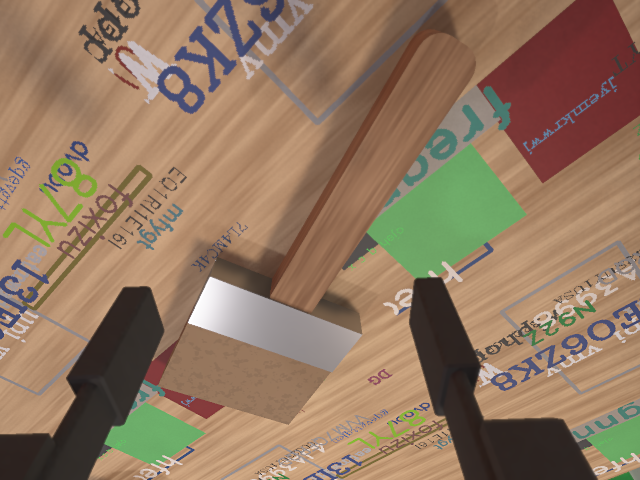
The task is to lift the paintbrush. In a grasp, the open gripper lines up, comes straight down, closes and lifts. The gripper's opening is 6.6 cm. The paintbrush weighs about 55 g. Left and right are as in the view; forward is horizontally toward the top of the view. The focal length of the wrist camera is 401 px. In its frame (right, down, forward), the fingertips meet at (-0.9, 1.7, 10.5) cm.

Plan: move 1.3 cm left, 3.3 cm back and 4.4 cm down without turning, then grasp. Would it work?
Yes

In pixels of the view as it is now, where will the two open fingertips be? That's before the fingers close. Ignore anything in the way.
(178, 297) and (344, 292)

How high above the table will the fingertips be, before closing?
0.8 cm

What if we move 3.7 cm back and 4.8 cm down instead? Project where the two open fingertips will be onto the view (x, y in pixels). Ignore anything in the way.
(215, 297) and (375, 292)

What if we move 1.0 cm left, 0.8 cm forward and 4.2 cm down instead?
(164, 207) and (359, 201)

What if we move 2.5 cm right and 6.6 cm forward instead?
(222, 21) and (601, 8)

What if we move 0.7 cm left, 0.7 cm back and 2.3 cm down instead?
(166, 277) and (371, 270)
